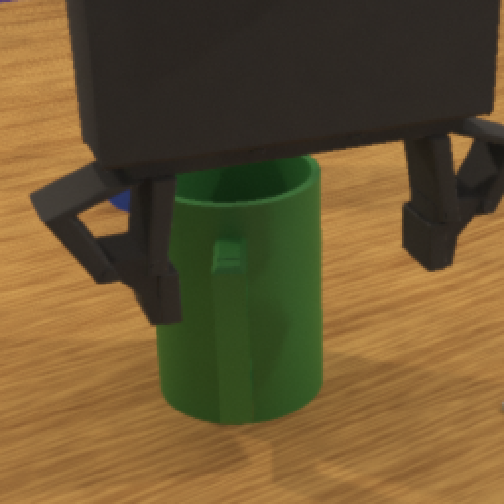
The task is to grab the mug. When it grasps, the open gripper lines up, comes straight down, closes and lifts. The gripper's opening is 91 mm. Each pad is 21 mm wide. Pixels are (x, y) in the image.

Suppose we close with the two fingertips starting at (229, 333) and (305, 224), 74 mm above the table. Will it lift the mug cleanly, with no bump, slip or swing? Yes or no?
No
